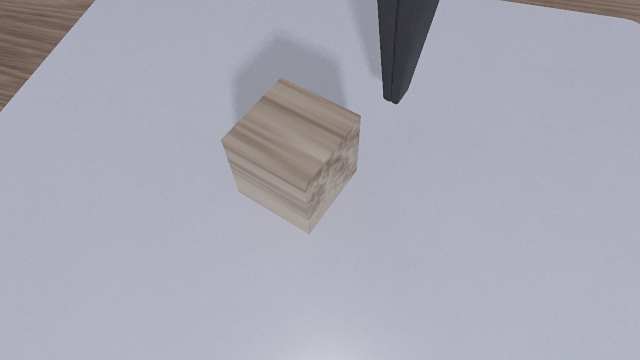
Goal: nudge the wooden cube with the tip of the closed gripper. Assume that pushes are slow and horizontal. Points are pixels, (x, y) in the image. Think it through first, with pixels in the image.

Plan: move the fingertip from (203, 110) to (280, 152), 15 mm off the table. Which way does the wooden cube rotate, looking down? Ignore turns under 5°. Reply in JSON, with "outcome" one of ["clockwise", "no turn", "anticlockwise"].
Center of mass: (295, 156)
The line of the push goes through the center of mass.
That leaves almost no lever to turn it.
Answer: {"outcome": "no turn"}
